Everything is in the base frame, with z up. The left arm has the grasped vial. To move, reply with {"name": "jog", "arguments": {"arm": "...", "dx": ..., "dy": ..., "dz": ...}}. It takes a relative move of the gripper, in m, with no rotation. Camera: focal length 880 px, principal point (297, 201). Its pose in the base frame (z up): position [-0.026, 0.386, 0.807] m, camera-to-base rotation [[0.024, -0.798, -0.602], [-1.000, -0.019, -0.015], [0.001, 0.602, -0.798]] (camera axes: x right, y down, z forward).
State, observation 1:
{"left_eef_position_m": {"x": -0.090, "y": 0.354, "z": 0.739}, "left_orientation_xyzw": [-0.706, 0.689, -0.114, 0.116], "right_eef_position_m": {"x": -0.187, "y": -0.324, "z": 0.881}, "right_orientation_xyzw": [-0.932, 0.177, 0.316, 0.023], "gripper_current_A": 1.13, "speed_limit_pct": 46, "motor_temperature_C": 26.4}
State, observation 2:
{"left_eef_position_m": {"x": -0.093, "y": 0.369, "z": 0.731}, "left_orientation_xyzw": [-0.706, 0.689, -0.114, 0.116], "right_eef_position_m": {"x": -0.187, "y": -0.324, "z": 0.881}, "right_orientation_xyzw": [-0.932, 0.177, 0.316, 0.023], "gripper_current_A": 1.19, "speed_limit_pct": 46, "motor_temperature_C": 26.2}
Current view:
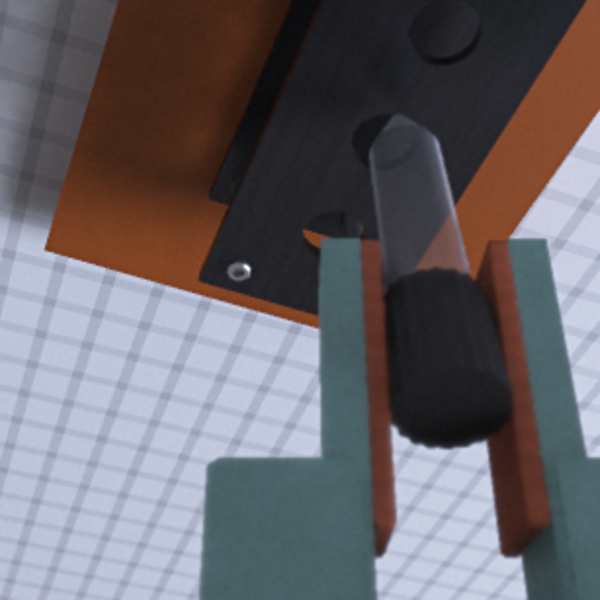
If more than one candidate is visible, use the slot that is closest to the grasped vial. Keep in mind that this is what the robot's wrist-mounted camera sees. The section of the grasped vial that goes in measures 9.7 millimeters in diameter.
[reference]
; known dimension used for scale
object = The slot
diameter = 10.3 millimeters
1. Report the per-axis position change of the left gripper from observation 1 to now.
{"x": -0.003, "y": 0.015, "z": -0.008}
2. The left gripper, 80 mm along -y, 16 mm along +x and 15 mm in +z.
{"name": "jog", "arguments": {"arm": "left", "dx": 0.016, "dy": -0.080, "dz": 0.015}}
